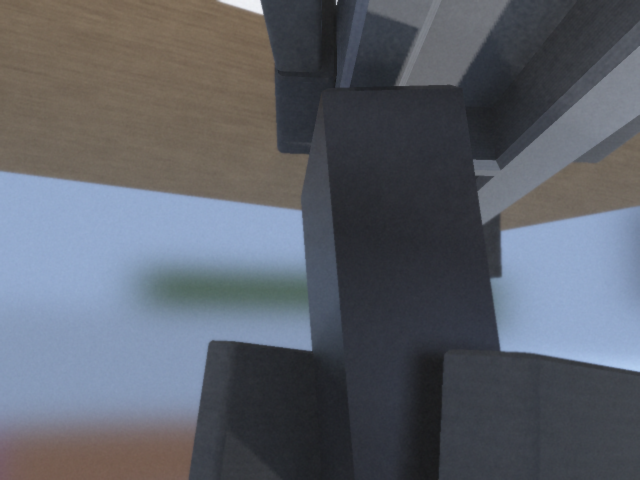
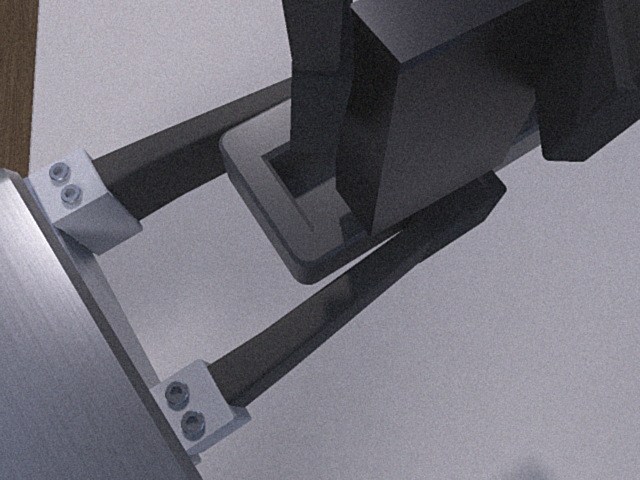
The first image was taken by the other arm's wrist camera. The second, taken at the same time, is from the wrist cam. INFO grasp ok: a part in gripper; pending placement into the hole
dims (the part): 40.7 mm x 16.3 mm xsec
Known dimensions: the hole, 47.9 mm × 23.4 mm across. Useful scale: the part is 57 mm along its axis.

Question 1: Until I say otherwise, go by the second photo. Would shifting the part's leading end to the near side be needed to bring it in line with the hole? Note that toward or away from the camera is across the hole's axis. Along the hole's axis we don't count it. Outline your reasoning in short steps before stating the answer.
The second photo: leading end at (418, 178), hole at (364, 148)
The first photo: leading end at (361, 149), hole at (480, 106)
Let g be the gap along the axis, d the offset away from the second photo's camera, and s the offset to the right in the second photo
s ≈ 16.0 mm
In the second photo it looks -4.9 mm out along the axis: 0.52 g + 0.85 d - 0.09 s = -4.9
In the first photo it looks 4.0 mm out along the axis: 0.9 g + 0.42 d + 0.14 s = 4.0
Solving: g = 5.4 mm, d = -7.4 mm
So: No
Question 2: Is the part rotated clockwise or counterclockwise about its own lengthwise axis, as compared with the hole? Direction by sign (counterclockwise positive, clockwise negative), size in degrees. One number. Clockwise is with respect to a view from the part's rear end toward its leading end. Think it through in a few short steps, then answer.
Across its leading end, its midline runs from (402, 158) to (435, 198)
Matched to the hole, that would run from (402, 158) to (436, 198)
So it's rolled about 2° clockwise
So: -2
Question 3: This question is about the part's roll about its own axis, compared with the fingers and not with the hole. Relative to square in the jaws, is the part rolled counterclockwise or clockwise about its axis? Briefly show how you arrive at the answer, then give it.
Across its leading end, its midline runs from (402, 158) to (435, 198)
Square in the fingers, that would run from (416, 154) to (421, 202)
So it's rolled about 31° counterclockwise
So: Counterclockwise
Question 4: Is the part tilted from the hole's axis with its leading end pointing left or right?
Right
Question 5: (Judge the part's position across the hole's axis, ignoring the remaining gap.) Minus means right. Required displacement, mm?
16.0 mm
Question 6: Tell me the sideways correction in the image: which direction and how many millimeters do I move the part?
Left, 16.0 mm
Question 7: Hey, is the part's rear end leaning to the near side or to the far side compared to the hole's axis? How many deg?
4 degrees to the far side
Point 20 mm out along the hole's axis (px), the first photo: (490, 239)
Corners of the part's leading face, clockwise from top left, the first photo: (328, 87), (450, 84), (381, 187), (305, 190)
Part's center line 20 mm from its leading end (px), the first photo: (374, 281)
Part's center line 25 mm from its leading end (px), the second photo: (437, 115)
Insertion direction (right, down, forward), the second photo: [-0.02, 0.35, 0.93]
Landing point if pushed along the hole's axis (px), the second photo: (414, 187)
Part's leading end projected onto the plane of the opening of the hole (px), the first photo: (361, 117)
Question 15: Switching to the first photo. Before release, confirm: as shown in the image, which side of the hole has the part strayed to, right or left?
Left
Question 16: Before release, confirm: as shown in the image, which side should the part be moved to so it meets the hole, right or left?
Right
